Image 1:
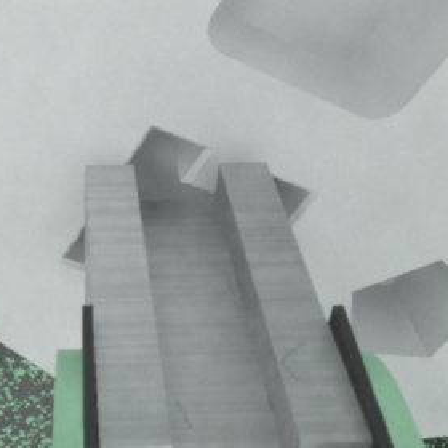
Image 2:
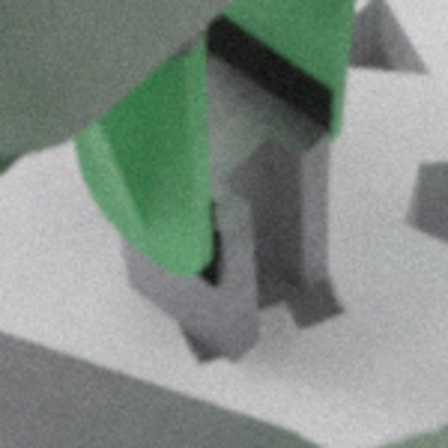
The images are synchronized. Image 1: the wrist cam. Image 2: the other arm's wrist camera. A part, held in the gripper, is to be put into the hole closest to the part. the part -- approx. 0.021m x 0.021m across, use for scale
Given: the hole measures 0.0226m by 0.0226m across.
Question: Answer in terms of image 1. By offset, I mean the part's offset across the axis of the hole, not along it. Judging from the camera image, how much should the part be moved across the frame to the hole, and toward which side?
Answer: 1.9 mm toward the right
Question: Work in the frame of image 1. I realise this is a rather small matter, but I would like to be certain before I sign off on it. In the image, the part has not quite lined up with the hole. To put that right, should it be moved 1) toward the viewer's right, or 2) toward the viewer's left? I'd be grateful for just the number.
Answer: 1
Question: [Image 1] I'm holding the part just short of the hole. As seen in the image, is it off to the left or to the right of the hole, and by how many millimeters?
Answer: To the left, 1.9 mm
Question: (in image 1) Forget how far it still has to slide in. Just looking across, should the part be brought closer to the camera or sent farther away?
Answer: farther away
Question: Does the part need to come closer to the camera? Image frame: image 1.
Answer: No.
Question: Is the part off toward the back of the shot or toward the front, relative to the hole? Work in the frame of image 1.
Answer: Toward the front
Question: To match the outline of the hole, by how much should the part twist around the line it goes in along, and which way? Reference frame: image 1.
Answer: Clockwise, 27.3°.
